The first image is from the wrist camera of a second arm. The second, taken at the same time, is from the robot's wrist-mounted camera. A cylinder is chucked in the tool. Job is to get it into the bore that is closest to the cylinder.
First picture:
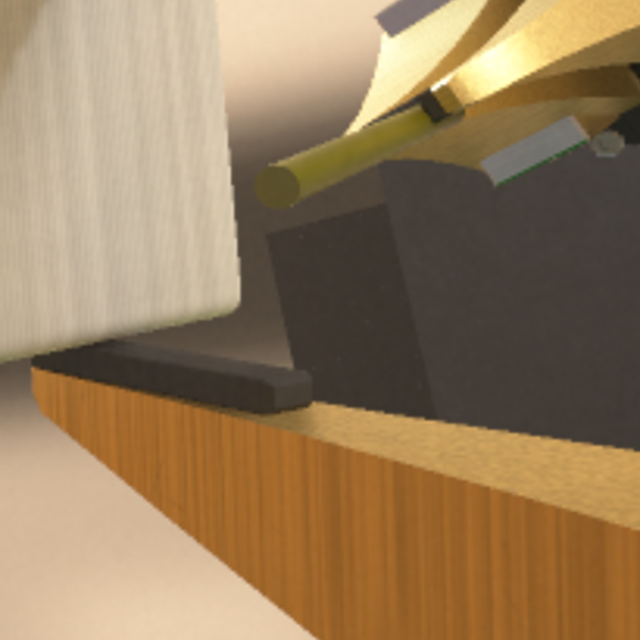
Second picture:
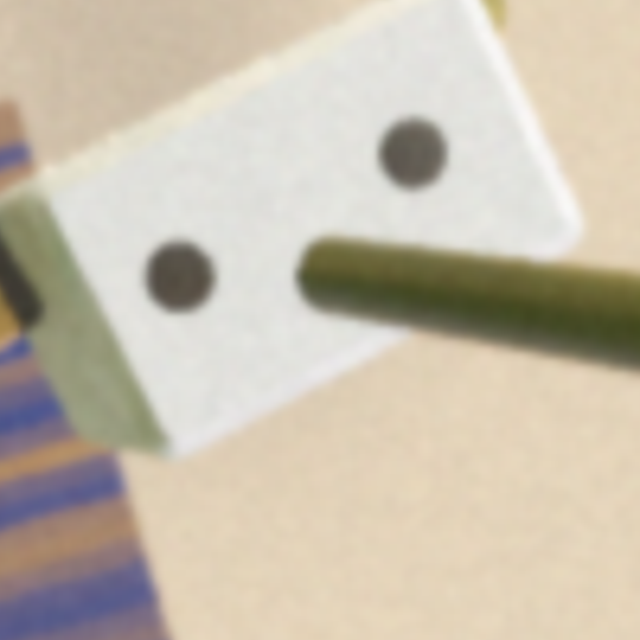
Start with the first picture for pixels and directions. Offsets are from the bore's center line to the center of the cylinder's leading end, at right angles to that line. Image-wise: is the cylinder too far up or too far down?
Too far up

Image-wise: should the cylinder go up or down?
Down

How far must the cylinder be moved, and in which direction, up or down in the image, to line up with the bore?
3 mm down

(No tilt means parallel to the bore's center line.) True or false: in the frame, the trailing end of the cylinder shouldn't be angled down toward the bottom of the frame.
False

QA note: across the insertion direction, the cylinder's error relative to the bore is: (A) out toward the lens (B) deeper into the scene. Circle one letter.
B

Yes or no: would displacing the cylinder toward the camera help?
Yes

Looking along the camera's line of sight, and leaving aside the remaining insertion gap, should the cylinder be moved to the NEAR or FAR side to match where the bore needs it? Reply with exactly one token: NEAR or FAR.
NEAR

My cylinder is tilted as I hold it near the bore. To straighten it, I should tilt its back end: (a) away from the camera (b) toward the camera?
b

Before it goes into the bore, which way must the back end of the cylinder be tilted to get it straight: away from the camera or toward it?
The back end must be tilted 9° toward the camera.

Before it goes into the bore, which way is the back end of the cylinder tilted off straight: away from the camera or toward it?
The back end is tilted 9° away from the camera.
